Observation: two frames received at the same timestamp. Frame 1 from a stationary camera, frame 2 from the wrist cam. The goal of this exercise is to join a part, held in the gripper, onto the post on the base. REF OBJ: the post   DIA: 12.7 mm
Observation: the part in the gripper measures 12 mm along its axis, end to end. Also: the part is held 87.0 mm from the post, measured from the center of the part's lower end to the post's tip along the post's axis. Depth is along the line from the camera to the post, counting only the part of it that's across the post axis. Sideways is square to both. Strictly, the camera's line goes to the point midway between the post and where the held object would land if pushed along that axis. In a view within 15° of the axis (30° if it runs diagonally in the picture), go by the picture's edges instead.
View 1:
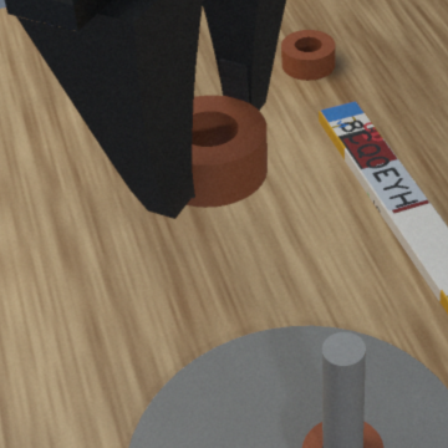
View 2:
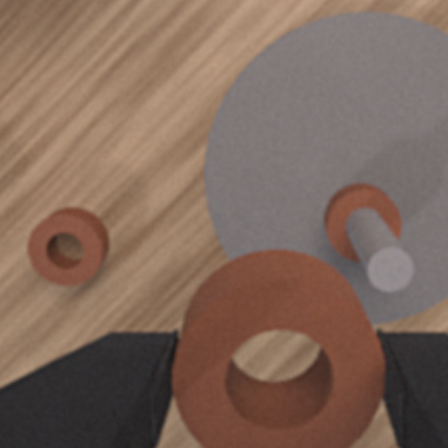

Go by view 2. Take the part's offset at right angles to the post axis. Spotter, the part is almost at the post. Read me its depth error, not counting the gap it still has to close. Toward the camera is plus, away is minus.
+30.1 mm

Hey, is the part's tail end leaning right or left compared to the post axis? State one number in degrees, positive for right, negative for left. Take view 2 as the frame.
+1

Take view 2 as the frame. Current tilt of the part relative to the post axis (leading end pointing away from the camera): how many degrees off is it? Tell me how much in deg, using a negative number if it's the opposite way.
-1

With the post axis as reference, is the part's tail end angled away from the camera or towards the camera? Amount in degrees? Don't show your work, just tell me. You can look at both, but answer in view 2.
Away, 1°

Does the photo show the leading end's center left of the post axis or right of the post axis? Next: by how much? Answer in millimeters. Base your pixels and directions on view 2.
Left, 24.4 mm

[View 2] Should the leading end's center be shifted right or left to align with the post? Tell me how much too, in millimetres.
Right, 24.4 mm
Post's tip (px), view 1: (343, 348)
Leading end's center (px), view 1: (210, 171)
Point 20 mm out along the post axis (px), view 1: (344, 300)
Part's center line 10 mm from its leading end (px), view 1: (209, 136)
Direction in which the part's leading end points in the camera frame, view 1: [-0.05, 0.83, 0.56]
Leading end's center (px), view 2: (274, 338)
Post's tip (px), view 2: (390, 269)
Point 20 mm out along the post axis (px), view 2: (406, 295)
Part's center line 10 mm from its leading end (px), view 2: (278, 372)
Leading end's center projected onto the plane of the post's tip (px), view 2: (267, 202)
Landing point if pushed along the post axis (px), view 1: (230, 416)

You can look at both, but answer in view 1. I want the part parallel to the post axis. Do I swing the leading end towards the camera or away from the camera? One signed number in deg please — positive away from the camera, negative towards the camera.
+1
